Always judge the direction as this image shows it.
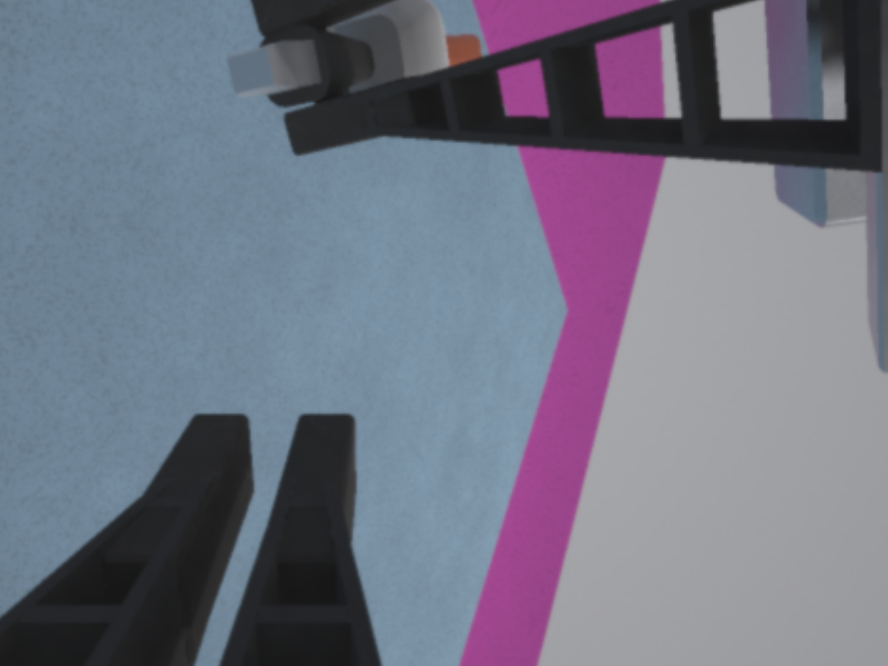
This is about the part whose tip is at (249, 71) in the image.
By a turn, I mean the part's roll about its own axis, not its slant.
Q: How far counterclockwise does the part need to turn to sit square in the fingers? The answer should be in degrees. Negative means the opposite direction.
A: +4.0
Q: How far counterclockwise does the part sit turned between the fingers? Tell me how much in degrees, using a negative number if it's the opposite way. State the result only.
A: -4.0
